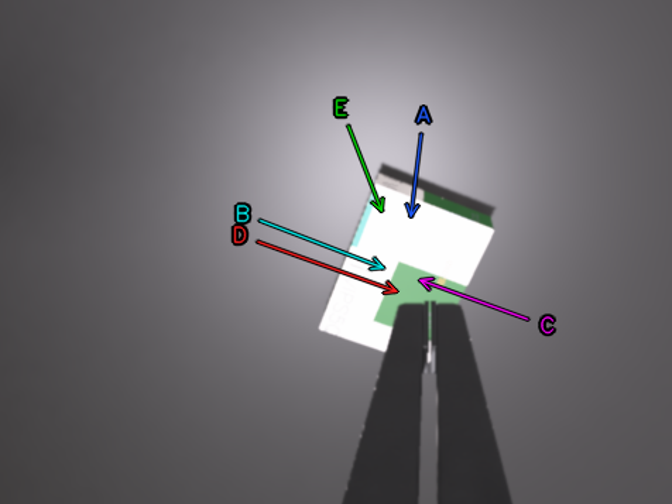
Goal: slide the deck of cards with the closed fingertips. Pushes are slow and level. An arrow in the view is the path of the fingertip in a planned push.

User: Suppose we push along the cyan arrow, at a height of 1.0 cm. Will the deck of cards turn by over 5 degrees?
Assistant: No
